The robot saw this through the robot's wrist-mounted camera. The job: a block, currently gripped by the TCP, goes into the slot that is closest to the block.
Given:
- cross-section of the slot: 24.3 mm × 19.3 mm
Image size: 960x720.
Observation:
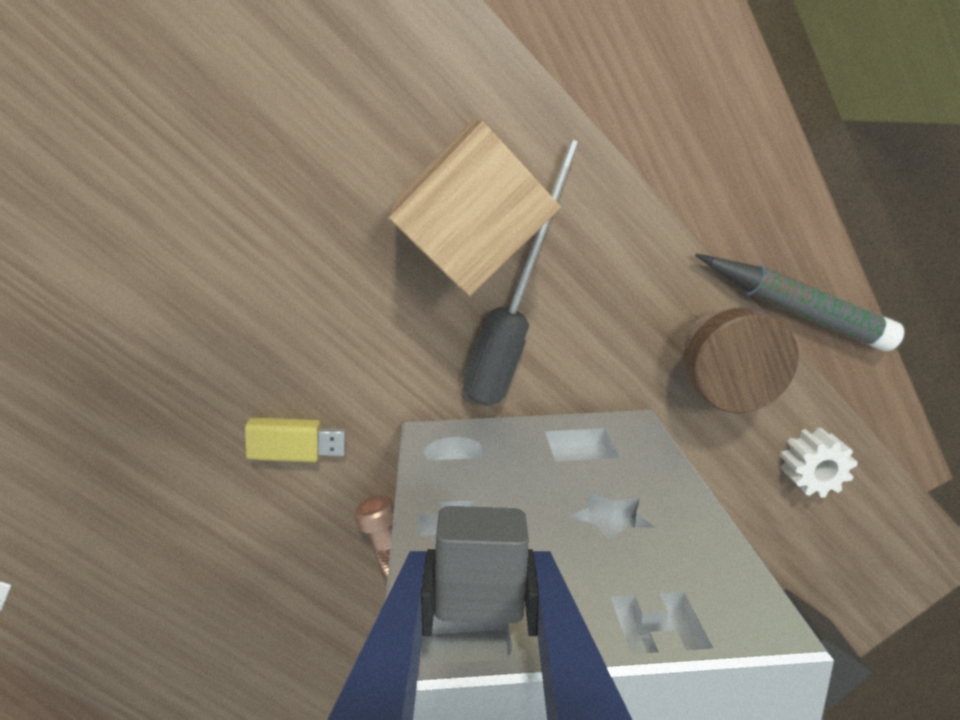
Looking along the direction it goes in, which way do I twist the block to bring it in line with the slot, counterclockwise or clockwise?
Twist it 3.8° counterclockwise.
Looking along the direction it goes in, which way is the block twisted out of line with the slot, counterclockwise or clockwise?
It's twisted 3.8° clockwise out of line.
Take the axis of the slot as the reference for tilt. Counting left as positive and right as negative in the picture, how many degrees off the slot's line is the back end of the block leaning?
-3.8°
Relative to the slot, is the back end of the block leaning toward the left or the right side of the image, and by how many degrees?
Toward the right side, 3.8 degrees
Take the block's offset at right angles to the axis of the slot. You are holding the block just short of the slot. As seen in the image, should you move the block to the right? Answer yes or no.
No
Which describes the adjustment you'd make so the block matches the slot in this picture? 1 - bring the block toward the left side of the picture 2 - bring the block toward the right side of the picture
1
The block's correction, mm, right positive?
-4 mm
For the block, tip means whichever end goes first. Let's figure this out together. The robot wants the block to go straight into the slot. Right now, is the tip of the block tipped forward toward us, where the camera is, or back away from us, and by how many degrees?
Forward toward us, 4.3 degrees.
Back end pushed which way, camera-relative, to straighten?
Toward the camera.
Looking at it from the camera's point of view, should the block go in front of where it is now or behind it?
behind
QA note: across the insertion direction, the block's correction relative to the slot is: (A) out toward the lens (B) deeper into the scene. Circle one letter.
B
